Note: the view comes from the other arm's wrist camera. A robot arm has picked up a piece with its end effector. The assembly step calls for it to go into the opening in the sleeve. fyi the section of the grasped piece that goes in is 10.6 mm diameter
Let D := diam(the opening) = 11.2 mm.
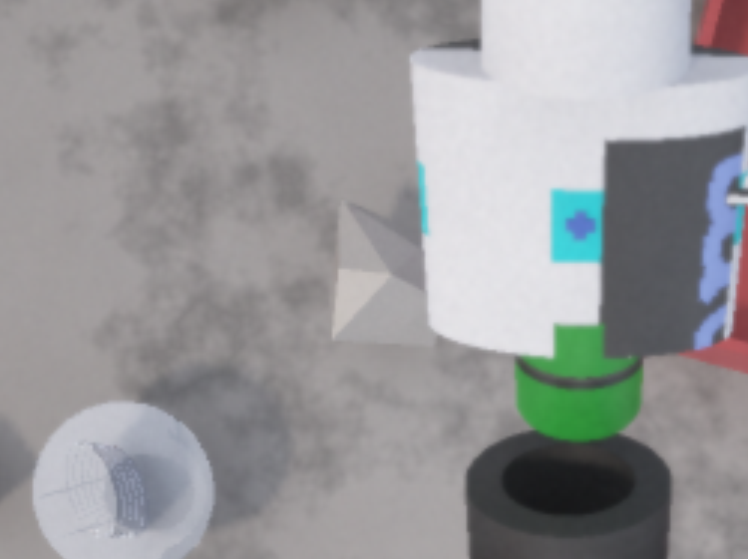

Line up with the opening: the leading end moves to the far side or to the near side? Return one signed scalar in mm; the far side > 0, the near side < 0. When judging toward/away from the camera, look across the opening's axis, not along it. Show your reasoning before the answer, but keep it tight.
Leading end at [578, 405], opening at [568, 478]
Gap along the axis ≈ 4.4 mm
Pushed straight in, it lands at [578, 449]
Its miss has a component of 28.7 px to the far side
Scale that way ≈ 6.18 px/mm
Offset = 28.7 / 6.18 = 4.6 mm
=> -4.6

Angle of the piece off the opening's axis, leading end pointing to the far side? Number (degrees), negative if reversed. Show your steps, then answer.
If it were straight, the piece would be seen about 61° from end-on
It's seen about 55° from end-on
Its back end leans 61 - 55 = 6° to the near side, so its leading end points to the far side
=> +6

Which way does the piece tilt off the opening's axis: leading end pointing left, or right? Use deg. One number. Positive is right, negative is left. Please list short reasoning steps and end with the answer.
Leading end at [578, 405]
30 mm back along its center line: [585, 45]
If it were straight, that would be at [580, 32]
The difference has a component of 4.7 px right
At about 14.33 px/mm, that's 4.7 / 14.33 = 0.3 mm
Its back end leans asin(0.3 / 30) = 1° that way, so its leading end points left
=> -1
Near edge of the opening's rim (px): [568, 516]
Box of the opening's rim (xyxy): [501, 444, 635, 515]
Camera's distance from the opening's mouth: 10.3 cm
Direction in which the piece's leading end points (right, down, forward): [-0.01, 0.76, 0.65]
